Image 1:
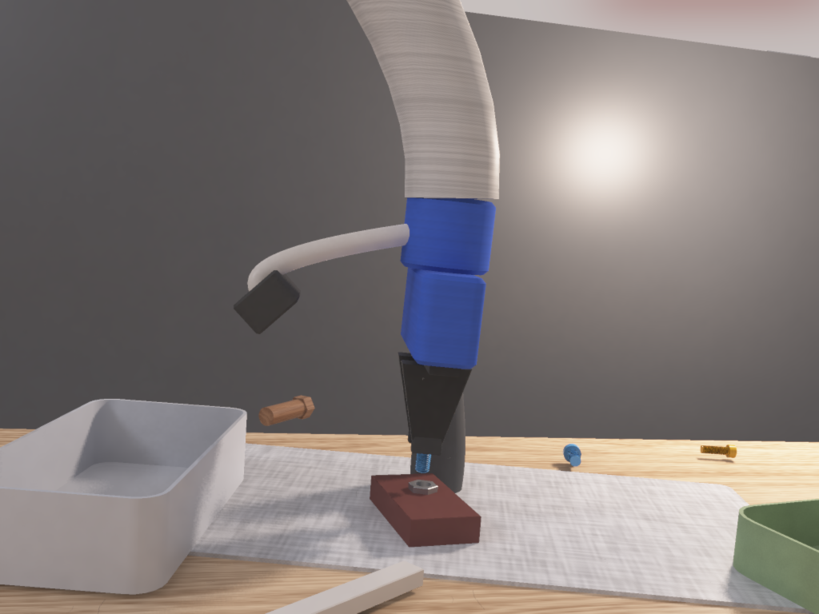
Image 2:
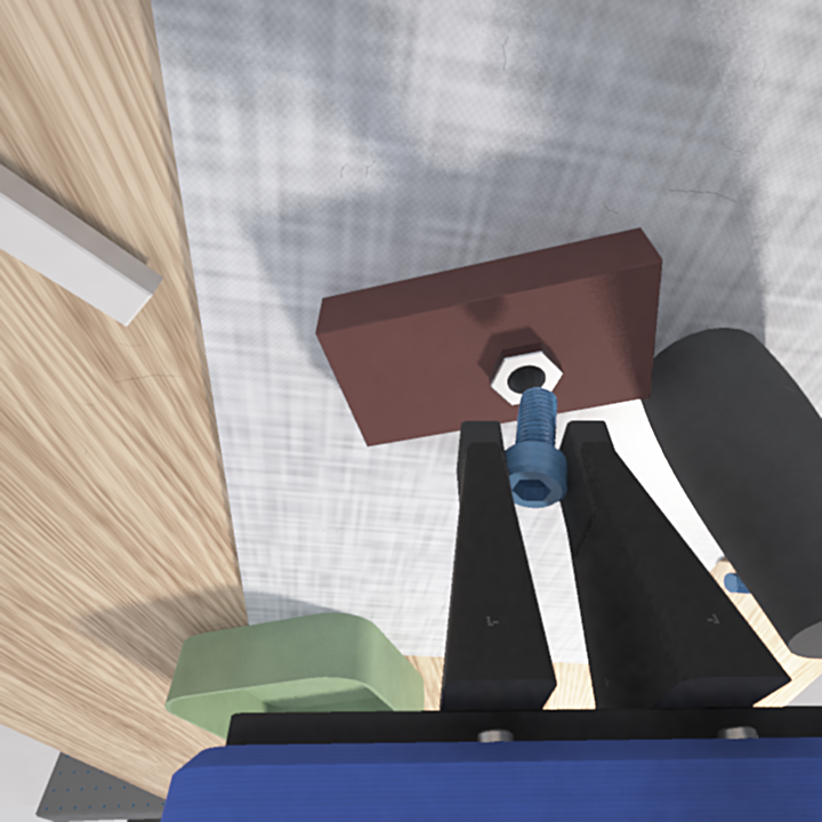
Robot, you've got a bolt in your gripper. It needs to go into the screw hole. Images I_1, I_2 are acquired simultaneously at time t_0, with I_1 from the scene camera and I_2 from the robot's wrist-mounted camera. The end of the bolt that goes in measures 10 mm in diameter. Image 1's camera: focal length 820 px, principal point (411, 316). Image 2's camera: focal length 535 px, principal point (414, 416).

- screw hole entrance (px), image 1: (423, 484)
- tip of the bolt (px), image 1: (422, 469)
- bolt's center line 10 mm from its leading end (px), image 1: (423, 456)
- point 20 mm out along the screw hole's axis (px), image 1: (425, 455)
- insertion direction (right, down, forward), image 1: [-0.07, 0.99, 0.11]
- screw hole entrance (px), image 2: (526, 380)
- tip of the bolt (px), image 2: (538, 400)
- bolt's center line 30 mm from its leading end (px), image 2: (531, 488)
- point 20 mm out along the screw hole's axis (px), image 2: (539, 431)
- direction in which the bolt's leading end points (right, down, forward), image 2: [0.21, -0.69, 0.69]
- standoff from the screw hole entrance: 9.7 mm
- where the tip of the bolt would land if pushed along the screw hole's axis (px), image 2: (532, 376)
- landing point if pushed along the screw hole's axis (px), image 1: (421, 483)
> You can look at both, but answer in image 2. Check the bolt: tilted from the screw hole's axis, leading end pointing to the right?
yes
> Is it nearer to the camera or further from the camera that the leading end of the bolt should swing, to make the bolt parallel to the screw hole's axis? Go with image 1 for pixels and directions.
nearer
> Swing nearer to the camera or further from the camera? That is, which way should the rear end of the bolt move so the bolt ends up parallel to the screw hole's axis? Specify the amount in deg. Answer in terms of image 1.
further, 13°
